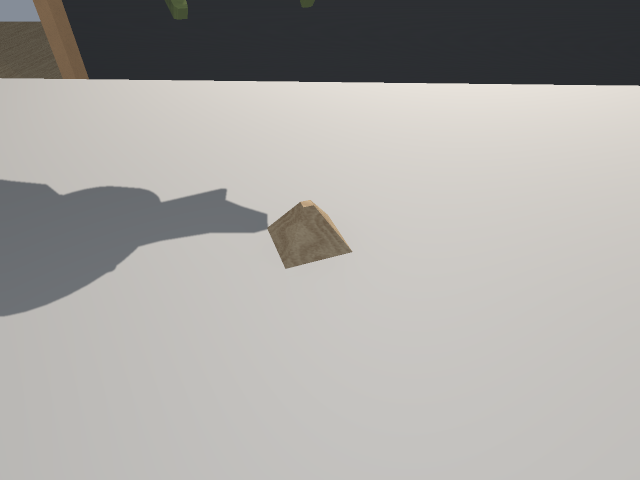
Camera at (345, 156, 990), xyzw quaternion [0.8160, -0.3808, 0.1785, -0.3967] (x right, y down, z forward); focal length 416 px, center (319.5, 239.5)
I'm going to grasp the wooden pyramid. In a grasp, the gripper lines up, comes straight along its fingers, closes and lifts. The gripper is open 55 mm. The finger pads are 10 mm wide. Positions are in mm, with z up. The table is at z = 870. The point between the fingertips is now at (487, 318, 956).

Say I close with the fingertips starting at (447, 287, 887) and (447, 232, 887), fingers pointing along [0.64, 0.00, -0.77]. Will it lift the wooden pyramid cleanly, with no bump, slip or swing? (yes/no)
no
